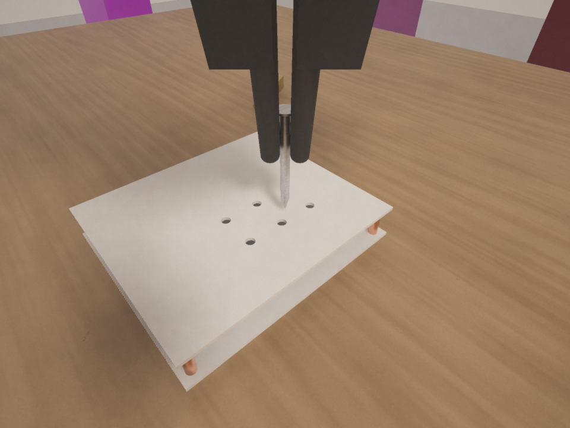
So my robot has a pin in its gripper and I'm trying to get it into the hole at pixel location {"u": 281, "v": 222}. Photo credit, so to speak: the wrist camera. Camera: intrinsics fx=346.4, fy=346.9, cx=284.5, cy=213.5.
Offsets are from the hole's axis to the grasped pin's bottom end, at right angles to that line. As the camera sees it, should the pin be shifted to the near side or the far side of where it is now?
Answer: the near side

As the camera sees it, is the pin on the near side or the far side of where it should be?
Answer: the far side

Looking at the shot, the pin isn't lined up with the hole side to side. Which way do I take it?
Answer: Left

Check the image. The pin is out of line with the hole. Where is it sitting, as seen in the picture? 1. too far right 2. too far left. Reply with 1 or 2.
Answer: 1

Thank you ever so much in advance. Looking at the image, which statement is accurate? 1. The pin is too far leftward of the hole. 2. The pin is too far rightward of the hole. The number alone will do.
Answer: 2
